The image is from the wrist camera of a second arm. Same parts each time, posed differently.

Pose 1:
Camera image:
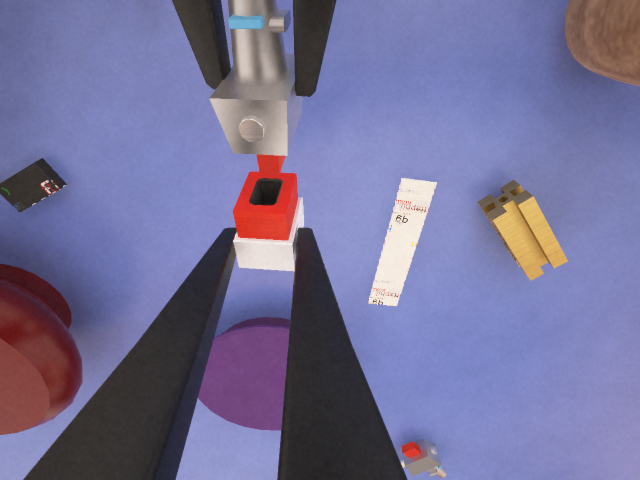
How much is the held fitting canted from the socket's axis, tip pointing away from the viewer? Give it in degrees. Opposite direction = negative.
2
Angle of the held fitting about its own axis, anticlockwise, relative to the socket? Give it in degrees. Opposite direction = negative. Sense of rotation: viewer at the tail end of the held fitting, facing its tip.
-1
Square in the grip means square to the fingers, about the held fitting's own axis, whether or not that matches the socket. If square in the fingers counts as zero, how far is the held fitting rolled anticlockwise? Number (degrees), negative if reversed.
-1
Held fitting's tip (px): [273, 162]
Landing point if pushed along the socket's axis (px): [277, 197]

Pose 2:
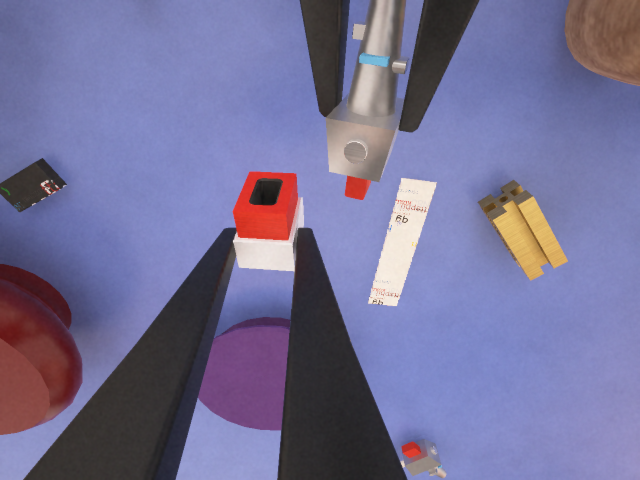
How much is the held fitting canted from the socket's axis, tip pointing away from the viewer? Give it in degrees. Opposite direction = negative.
-6
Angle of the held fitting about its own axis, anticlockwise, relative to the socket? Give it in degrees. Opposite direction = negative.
-12
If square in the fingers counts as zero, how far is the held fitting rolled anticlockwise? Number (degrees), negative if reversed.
0
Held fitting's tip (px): [357, 189]
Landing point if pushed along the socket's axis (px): [357, 195]

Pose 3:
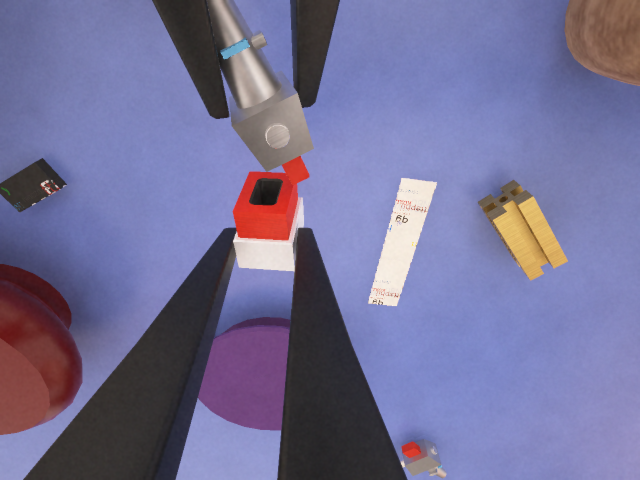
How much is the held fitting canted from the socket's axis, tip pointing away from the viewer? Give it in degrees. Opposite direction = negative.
-6
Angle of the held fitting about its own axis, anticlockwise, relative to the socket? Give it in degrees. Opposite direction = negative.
20
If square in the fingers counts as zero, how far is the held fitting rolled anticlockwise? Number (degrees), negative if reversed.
-1
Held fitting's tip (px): [298, 173]
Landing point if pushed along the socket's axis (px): [299, 192]

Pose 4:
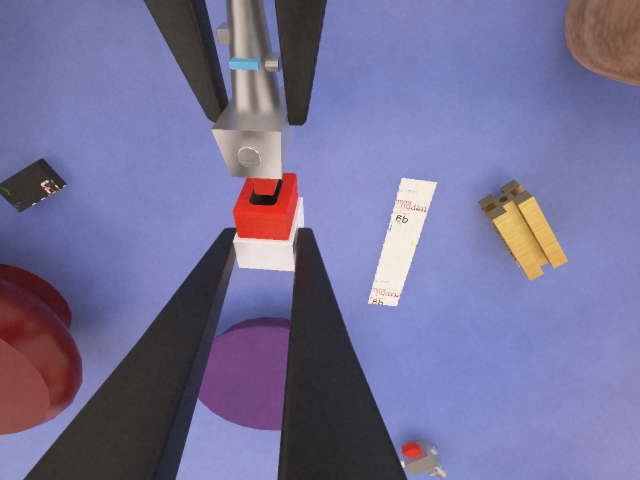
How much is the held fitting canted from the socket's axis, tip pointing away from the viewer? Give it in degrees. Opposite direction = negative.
0
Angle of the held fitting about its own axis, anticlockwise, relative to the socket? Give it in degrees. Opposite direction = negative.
0
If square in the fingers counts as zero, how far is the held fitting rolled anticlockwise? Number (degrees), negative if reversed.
0
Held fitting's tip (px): [268, 184]
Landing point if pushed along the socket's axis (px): [268, 190]

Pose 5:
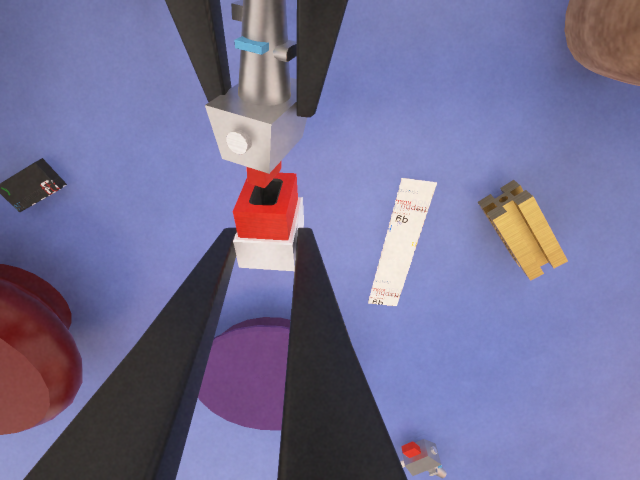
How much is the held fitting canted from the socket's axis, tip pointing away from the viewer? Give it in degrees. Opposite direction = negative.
2
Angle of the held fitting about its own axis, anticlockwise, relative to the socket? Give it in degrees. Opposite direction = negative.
-16
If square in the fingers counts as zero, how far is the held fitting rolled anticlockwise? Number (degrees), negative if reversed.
-16
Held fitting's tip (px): [264, 176]
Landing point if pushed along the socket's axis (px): [267, 195]

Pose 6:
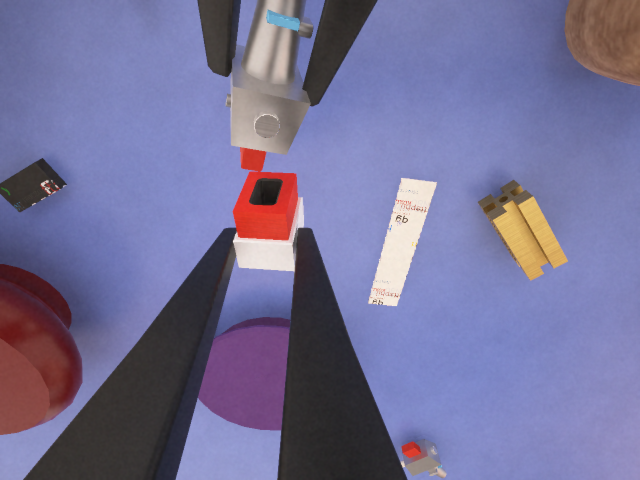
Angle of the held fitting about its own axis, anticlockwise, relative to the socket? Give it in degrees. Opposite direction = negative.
16
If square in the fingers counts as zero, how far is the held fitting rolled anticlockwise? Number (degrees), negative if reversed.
16
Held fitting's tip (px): [250, 159]
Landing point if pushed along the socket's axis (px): [256, 198]

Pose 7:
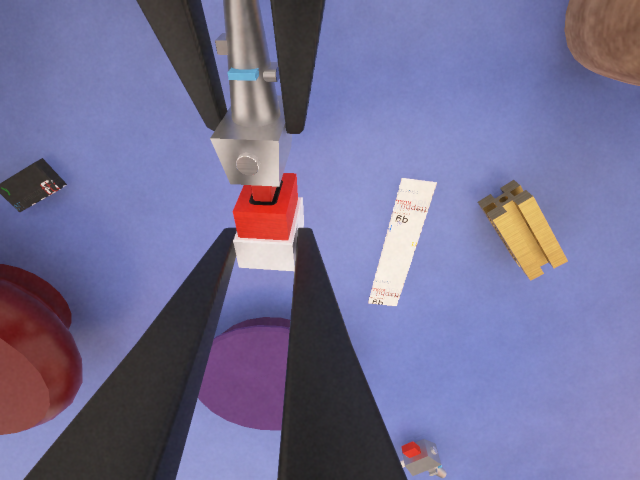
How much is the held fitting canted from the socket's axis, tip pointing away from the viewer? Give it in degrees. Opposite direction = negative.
0
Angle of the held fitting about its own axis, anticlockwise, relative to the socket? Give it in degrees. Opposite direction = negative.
0
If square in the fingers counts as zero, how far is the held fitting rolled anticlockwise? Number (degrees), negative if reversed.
0
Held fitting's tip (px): [266, 190]
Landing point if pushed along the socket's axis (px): [266, 191]

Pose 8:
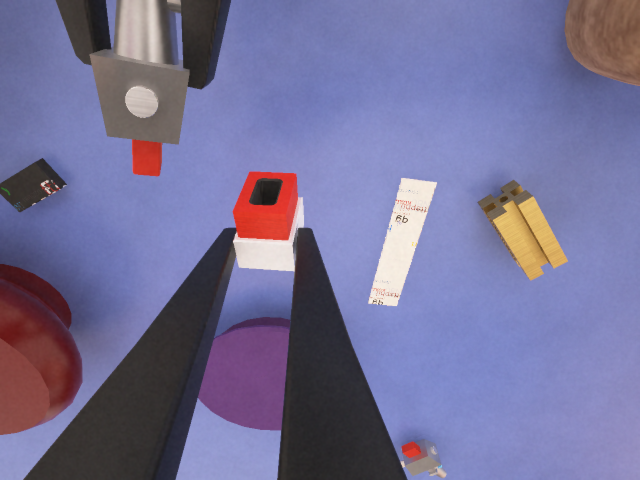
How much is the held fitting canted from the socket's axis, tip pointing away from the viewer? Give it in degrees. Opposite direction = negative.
-12
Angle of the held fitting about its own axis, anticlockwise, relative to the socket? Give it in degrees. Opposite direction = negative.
22
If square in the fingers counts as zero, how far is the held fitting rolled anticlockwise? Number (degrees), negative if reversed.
22
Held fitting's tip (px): [148, 168]
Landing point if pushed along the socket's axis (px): [170, 226]
